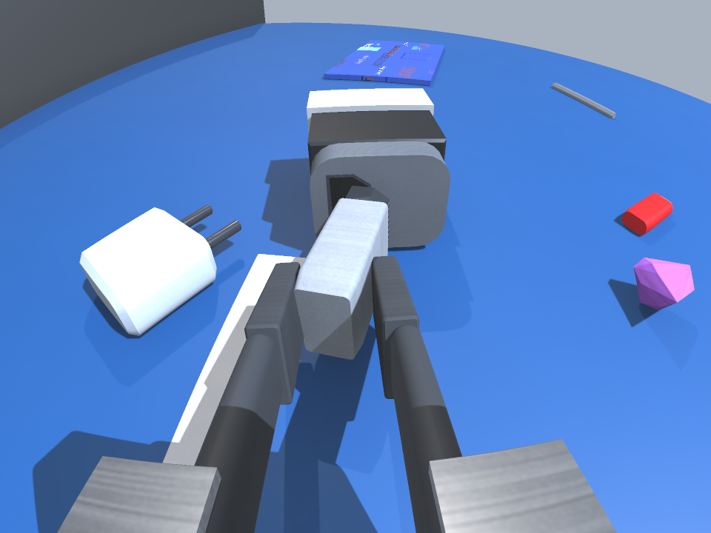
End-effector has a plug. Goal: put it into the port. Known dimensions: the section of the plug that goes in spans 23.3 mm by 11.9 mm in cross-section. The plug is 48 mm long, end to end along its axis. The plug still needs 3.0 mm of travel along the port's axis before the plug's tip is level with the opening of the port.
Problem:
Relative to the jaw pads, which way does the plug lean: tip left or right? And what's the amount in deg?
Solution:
Right, 18°
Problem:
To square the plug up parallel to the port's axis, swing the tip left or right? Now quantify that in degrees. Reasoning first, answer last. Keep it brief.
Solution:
Tip at [371, 217]
30 mm back along its center line: [346, 278]
If it were straight, that would be at [379, 281]
The difference has a component of 33.5 px left
At about 3.68 px/mm, that's 33.5 / 3.68 = 9.1 mm
Its tail end leans asin(9.1 / 30) = 18° that way, so its tip points right
=> Left, 18°
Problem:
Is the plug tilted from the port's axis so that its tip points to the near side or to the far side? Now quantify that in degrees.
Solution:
Far side, 2°
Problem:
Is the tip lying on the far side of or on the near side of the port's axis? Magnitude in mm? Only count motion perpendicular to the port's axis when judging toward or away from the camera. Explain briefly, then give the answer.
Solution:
Tip at [371, 217], port at [349, 208]
Gap along the axis ≈ 3.0 mm
Pushed straight in, it lands at [370, 212]
Its miss has a component of 6.5 px to the far side
Scale that way ≈ 2.5 px/mm
Offset = 6.5 / 2.5 = 2.6 mm
=> Far side, 2.6 mm
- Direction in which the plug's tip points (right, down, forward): [0.26, -0.64, 0.72]
